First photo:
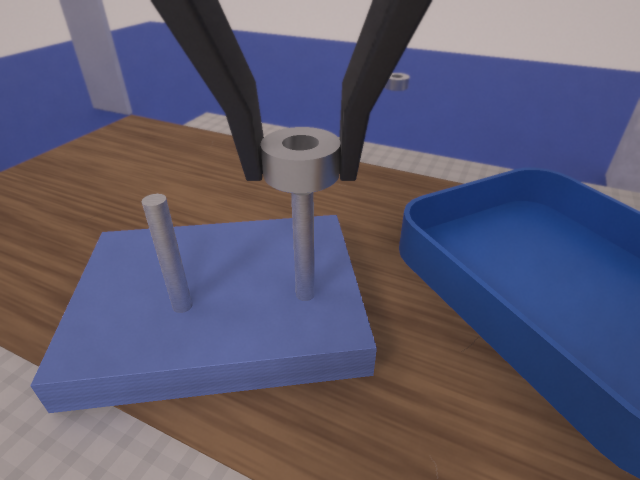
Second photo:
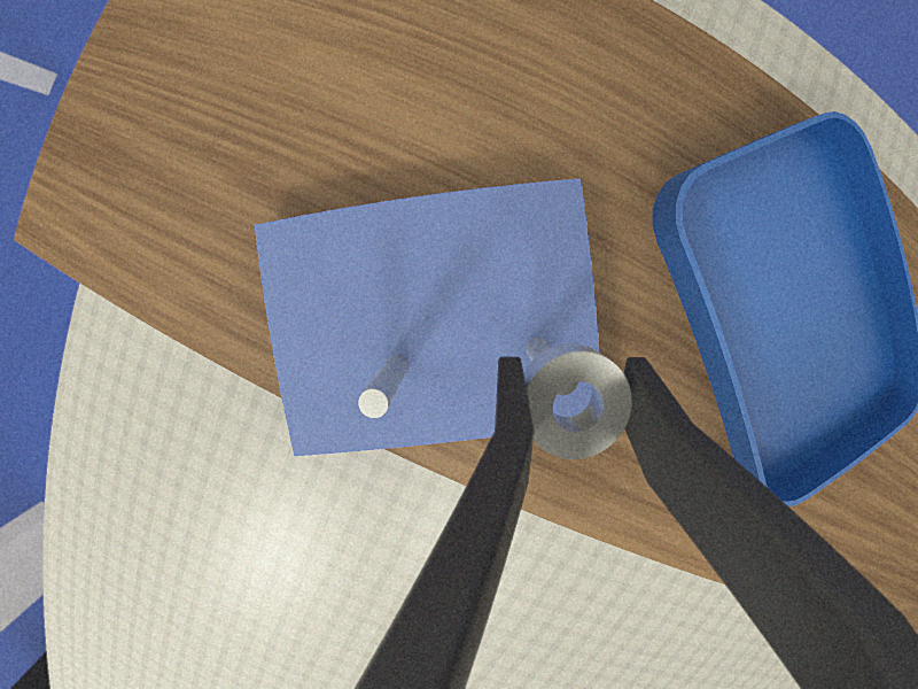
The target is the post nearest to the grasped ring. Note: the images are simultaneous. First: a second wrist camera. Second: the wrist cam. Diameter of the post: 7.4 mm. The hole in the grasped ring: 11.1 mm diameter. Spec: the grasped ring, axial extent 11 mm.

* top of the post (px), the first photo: (302, 189)
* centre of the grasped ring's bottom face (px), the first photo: (301, 174)
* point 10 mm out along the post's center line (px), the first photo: (301, 161)
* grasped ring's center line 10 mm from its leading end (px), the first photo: (300, 144)
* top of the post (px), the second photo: (563, 380)
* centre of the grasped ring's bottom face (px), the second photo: (568, 394)
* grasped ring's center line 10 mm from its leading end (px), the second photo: (577, 406)
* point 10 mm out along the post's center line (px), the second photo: (572, 391)
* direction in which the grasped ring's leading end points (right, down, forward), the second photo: [0.01, -0.16, 0.99]
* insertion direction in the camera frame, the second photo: [0.01, -0.16, 0.99]
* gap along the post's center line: 6.4 mm
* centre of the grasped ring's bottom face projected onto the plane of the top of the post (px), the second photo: (563, 387)
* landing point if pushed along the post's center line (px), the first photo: (302, 192)
